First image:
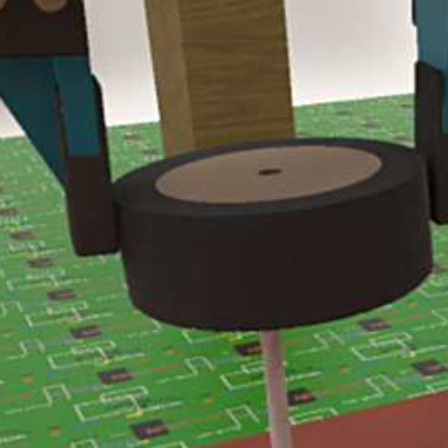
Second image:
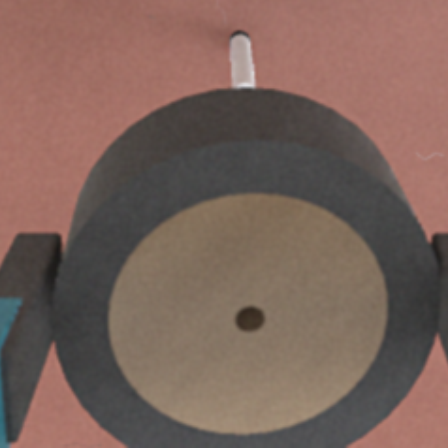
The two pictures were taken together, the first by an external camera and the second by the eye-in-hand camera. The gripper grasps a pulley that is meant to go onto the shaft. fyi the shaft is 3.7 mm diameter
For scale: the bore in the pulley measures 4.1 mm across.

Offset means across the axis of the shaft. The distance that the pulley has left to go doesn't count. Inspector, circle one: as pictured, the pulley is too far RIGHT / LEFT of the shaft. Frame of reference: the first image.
Right
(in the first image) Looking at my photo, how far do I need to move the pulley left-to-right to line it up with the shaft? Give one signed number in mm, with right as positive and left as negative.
-3.3 mm
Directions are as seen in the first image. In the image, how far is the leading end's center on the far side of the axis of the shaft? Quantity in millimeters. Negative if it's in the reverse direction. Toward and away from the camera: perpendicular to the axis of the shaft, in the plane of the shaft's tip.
-1.5
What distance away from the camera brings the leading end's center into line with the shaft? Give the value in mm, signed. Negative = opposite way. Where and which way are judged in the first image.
1.5
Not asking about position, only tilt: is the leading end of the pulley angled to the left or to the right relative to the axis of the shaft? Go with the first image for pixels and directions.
right
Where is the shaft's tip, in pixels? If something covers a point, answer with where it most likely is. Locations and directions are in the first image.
(270, 330)
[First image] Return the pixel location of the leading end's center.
(284, 278)
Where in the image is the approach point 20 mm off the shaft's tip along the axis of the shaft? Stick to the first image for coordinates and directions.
(259, 222)
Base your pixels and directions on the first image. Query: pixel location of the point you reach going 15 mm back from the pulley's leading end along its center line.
(273, 194)
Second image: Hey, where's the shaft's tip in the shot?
(256, 218)
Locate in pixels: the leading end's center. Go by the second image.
(240, 241)
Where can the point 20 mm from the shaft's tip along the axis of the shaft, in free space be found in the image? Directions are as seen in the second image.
(262, 290)
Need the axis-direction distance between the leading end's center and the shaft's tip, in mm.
10.2 mm
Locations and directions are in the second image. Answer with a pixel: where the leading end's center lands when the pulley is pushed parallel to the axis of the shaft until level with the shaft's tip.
(238, 208)
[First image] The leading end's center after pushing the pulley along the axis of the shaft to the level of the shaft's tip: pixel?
(289, 332)
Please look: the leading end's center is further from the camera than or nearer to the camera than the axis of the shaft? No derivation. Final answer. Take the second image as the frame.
nearer
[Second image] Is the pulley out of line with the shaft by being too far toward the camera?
Yes
